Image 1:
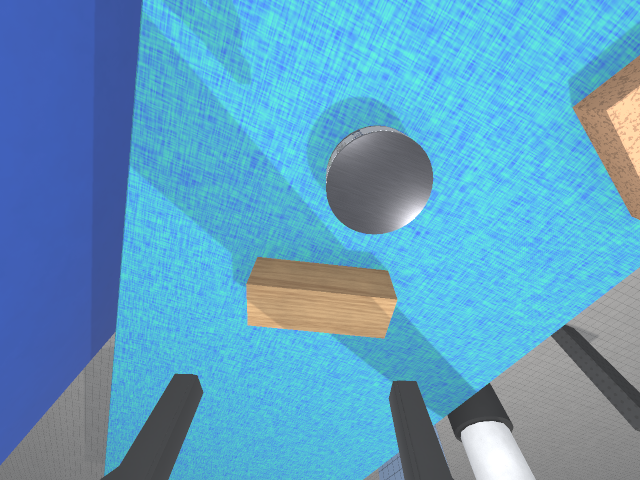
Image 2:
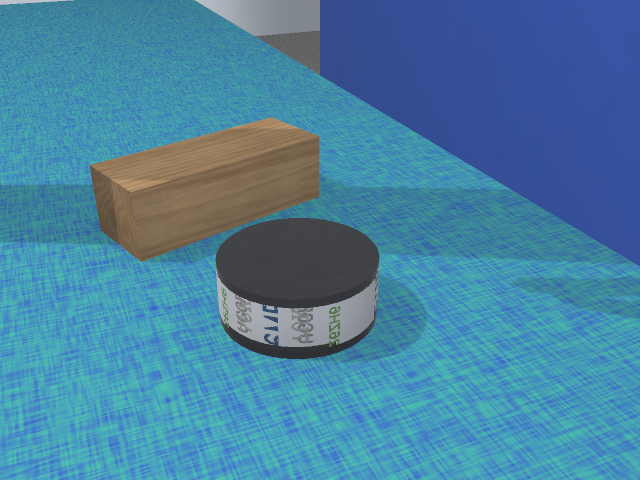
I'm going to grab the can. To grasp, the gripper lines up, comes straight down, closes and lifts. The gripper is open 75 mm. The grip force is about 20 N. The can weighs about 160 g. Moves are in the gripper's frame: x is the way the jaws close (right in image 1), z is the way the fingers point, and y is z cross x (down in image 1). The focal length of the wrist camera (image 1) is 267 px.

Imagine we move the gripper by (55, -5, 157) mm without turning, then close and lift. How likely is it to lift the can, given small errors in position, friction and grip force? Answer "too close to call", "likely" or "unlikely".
too close to call

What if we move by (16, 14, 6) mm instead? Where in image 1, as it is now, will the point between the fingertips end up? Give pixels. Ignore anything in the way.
(334, 393)

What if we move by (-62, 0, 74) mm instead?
(211, 270)

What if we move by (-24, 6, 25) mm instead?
(252, 342)

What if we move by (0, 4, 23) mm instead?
(300, 344)
